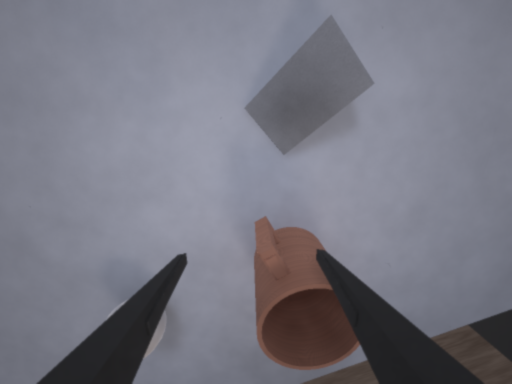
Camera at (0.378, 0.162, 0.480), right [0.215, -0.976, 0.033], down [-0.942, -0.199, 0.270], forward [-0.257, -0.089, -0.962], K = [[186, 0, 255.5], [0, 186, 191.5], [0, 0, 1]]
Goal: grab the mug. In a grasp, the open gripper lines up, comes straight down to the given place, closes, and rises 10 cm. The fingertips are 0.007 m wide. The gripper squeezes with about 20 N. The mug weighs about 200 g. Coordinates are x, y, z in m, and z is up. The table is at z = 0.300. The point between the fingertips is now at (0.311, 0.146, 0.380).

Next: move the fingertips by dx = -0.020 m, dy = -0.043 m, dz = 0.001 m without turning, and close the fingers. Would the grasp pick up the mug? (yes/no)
no

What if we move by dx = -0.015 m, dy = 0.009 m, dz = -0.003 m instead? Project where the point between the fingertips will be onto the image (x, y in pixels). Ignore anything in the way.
(234, 270)

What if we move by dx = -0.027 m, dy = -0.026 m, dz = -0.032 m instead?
(275, 265)

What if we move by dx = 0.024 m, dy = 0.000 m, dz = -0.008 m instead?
(260, 215)
